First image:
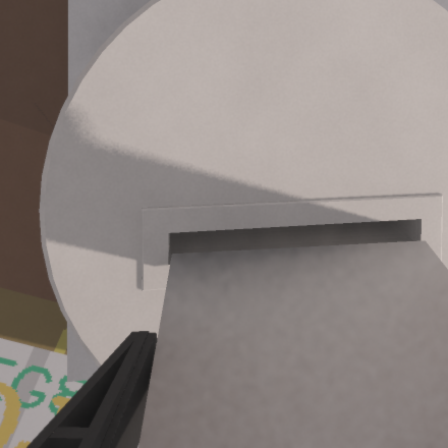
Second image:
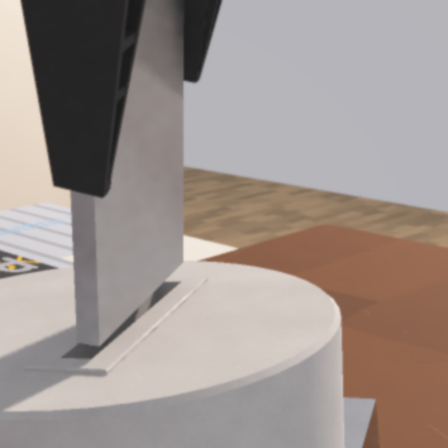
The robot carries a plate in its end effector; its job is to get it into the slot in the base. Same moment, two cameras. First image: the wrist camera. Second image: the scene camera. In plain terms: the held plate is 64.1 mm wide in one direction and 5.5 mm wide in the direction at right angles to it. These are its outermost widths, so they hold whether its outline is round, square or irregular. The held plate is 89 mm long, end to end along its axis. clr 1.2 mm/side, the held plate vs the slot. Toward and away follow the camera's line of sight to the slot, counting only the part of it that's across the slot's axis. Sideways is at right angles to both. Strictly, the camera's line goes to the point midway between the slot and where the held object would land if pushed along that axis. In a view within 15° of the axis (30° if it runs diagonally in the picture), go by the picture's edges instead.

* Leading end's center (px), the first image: [302, 257]
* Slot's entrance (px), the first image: [300, 240]
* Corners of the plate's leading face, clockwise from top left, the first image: [171, 253], [425, 240], [424, 260], [172, 275]
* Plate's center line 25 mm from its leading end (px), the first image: [318, 307]
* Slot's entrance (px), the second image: [128, 315]
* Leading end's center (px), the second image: [136, 298]
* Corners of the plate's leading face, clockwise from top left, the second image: [76, 343], [165, 261], [183, 263], [99, 346]
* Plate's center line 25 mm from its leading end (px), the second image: [134, 204]
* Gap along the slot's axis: 5 mm
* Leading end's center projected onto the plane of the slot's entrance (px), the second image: [138, 315]
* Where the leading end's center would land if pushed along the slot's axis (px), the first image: [299, 251]

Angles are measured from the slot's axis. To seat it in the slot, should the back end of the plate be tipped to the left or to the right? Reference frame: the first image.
right

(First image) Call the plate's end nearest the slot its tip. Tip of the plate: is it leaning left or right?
Right.

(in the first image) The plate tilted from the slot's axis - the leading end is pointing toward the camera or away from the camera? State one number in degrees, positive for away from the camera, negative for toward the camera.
-3

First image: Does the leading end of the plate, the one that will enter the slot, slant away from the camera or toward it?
toward

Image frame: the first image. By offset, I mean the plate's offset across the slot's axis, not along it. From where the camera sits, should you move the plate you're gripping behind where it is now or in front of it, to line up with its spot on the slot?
In front

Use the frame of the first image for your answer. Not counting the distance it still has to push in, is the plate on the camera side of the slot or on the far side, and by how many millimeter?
On the far side, 2 mm.

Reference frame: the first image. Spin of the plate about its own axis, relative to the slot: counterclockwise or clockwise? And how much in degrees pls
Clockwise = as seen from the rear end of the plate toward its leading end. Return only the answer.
0°

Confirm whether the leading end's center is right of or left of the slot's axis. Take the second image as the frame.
Right

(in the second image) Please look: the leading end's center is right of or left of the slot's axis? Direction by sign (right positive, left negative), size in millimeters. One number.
2
